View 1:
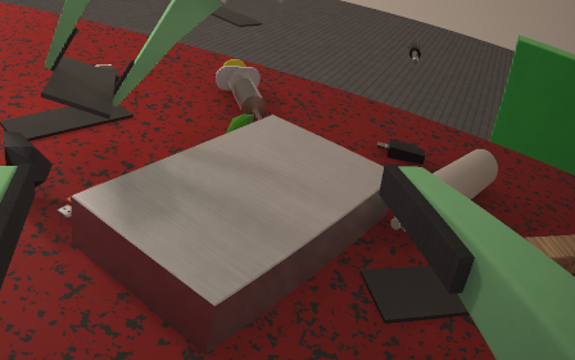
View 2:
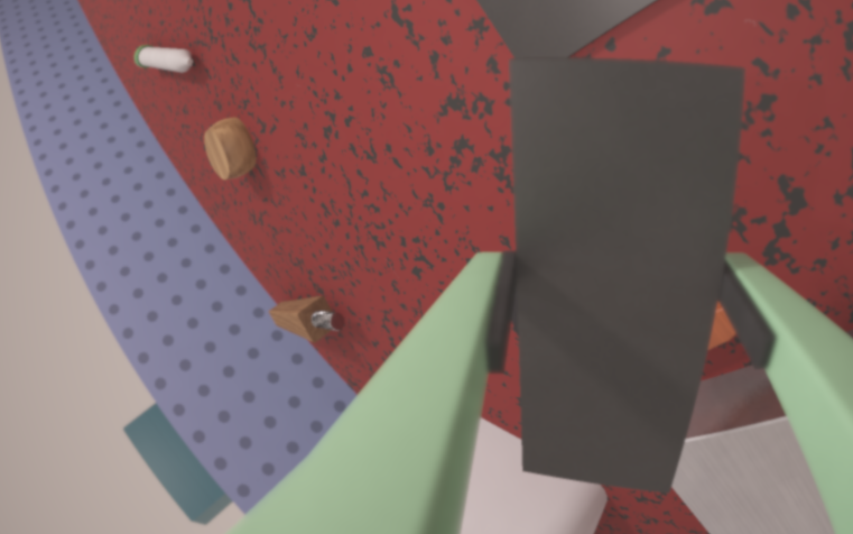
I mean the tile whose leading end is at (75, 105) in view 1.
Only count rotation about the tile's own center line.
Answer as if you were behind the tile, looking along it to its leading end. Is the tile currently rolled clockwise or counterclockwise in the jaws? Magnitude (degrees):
12 deg clockwise

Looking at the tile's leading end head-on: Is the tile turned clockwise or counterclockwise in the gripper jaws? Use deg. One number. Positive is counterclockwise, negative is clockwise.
12

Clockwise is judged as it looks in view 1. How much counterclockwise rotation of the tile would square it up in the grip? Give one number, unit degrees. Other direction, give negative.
-12

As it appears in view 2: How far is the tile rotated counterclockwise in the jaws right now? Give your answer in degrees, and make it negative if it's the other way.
-12
